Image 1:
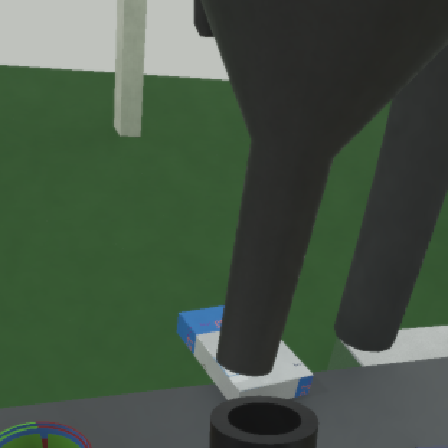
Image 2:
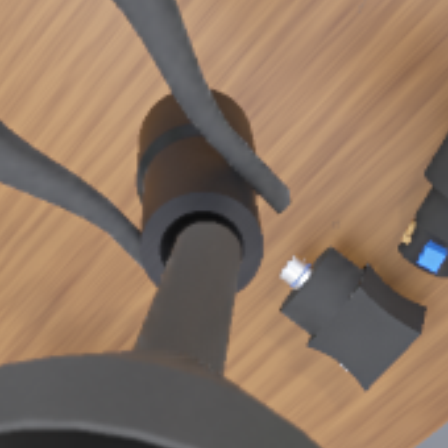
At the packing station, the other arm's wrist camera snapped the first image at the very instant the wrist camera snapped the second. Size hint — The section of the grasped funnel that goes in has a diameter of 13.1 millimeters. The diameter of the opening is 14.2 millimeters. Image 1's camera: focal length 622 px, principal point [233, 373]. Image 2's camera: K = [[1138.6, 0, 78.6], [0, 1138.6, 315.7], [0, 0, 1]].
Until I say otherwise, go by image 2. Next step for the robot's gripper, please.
Tilt the grasped funnel's tail end 9° right and 4° towards the camera, pivoting on its tip. Move the grasped funnel 1.0 mm left and 5.3 mm away from the camera. Then push it straight in.
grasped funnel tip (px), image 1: [244, 362]
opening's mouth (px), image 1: [264, 417]
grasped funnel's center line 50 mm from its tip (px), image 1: [312, 57]
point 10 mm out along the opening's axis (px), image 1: [267, 369]
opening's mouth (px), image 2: [201, 249]
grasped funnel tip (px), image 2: [208, 251]
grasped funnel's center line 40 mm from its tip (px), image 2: [166, 402]
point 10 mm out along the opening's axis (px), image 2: [203, 275]
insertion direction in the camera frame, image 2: [0.07, -0.47, 0.88]
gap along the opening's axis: 12.5 mm
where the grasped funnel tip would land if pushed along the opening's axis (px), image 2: [205, 220]
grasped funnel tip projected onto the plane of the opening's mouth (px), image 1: [241, 424]

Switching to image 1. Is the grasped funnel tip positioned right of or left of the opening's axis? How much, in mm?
left, 4.2 mm

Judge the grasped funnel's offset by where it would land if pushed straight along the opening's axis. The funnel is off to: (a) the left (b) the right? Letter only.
a
